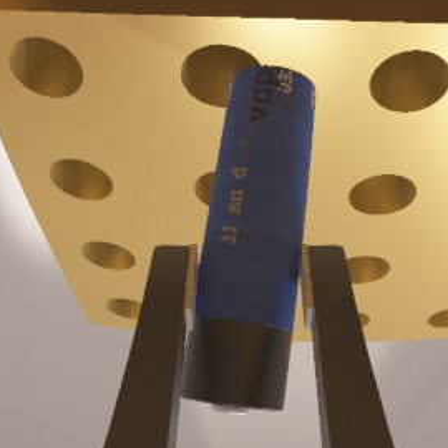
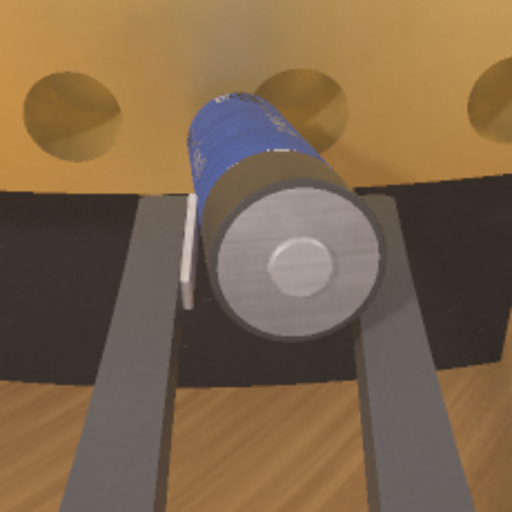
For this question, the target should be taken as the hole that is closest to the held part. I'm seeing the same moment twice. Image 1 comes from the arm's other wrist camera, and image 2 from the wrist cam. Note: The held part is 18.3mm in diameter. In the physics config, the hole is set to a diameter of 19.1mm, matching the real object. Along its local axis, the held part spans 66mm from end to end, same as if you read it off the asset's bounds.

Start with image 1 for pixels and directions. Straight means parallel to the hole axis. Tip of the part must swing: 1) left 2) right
1
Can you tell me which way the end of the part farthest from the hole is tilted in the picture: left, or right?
Left
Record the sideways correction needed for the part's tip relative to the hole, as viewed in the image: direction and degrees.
Left, 3°
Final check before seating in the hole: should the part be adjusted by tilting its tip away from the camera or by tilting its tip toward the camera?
It should be adjusted by tilting its tip 17° away from the camera.
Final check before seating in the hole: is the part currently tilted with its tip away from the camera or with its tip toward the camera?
It is tilted with its tip 17° toward the camera.
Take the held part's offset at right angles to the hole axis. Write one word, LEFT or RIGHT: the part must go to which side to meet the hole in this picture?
LEFT
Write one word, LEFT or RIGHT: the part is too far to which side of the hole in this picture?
RIGHT
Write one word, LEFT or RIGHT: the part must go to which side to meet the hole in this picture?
LEFT
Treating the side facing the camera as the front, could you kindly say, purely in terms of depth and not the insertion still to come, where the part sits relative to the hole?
In front of it
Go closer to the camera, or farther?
Farther.
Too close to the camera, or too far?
Too close.
